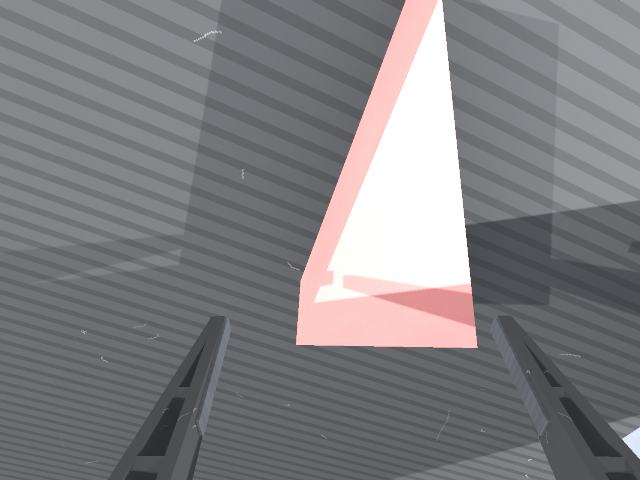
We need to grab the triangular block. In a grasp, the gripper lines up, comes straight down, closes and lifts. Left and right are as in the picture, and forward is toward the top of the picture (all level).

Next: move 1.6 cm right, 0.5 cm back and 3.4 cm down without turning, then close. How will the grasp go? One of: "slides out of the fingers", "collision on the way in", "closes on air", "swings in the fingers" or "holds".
holds

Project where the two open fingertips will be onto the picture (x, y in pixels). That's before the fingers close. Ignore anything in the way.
[294, 265] and [500, 264]

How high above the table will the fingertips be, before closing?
3.7 cm

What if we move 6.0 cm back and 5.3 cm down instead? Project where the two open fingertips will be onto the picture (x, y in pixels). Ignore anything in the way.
[266, 334] and [423, 333]

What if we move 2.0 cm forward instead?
[219, 265] and [510, 264]
